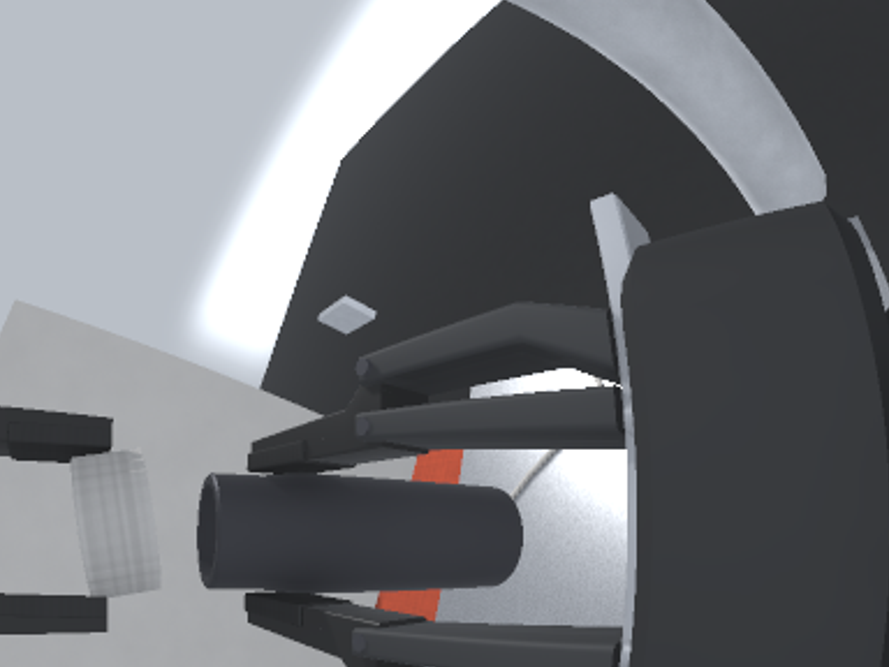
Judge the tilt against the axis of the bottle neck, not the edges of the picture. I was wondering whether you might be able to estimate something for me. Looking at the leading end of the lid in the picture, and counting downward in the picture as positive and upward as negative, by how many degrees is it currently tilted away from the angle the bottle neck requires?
-10°

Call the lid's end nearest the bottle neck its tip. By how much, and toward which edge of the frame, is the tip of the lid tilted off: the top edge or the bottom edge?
10° toward the top edge

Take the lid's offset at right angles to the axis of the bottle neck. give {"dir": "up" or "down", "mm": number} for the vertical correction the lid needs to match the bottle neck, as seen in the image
{"dir": "down", "mm": 3}
